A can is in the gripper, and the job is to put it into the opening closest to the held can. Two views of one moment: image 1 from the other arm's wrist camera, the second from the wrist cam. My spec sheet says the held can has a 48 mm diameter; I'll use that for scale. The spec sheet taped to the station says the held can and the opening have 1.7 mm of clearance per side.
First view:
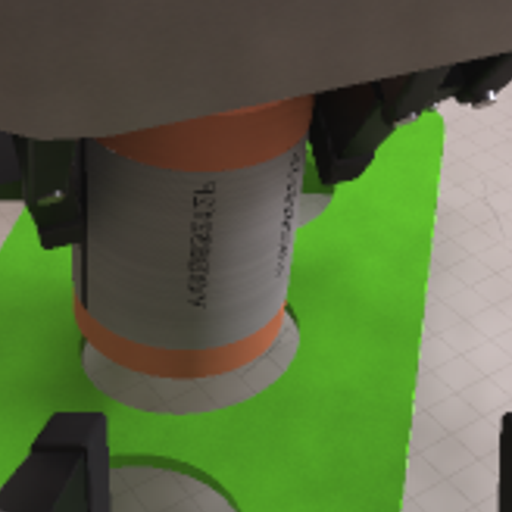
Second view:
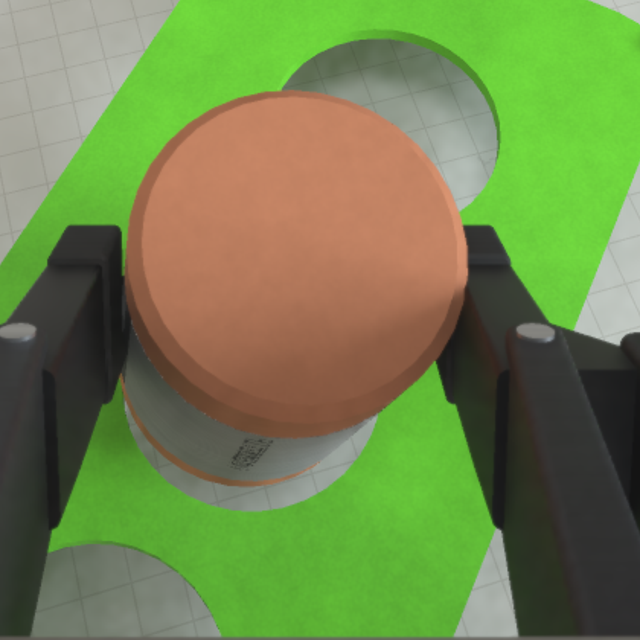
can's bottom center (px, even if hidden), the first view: (179, 308)
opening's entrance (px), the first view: (190, 336)
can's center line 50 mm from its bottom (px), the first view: (190, 129)
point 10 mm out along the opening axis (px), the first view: (186, 303)
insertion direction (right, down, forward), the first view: [0.03, 0.79, 0.61]
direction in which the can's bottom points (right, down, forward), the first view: [-0.12, 0.75, 0.65]
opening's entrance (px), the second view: (252, 375)
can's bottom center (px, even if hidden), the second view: (244, 356)
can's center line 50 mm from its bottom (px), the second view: (280, 284)
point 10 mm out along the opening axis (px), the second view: (252, 359)
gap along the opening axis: 7.9 mm
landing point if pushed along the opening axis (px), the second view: (245, 369)
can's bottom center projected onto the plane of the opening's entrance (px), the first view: (182, 335)

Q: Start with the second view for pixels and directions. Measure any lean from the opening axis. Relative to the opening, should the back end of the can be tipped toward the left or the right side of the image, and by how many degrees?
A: Toward the left side, 6.8 degrees

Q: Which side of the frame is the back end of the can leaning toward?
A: Right

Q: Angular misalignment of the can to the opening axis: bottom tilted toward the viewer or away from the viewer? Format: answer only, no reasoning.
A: away

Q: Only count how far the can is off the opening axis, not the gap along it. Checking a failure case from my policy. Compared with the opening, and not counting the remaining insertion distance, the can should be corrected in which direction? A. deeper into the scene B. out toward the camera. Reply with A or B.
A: B

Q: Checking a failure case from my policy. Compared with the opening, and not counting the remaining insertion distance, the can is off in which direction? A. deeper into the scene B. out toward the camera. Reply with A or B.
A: A
